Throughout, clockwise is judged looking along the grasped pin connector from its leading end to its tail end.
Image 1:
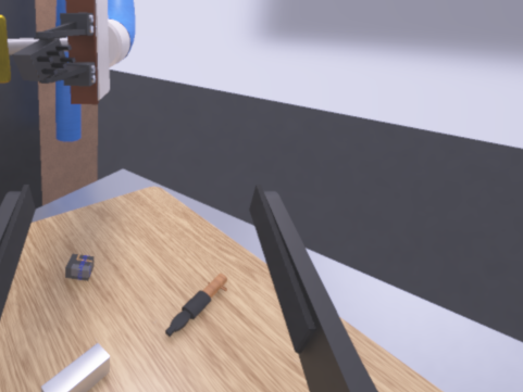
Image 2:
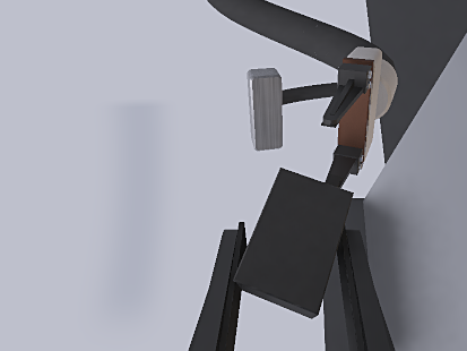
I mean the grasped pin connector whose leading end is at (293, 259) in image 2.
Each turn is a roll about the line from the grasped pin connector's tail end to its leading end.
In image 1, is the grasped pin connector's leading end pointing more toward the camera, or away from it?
Toward

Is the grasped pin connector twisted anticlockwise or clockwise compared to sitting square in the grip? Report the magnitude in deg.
Anticlockwise, 20°
